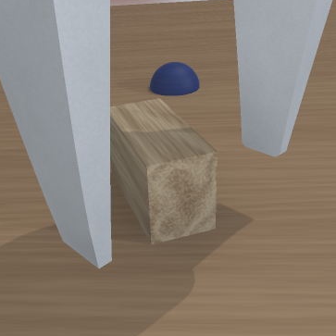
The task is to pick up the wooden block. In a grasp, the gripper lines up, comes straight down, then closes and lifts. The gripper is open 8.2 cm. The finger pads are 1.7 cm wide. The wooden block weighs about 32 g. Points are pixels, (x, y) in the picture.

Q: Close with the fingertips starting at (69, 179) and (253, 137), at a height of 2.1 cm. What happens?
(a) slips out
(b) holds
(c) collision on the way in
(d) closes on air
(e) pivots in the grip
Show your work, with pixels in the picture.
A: Way in: clear.
The fingers overlap it by 1.3 cm from their tips.
Width at the pads: 2.6 cm
Once gripped, the pads press on it head-on.
Weight: about 32 g
Center of mass: (156, 163), 0.4 cm horizontally from the middle of where it's gripped
The pads can hold that.
Answer: b
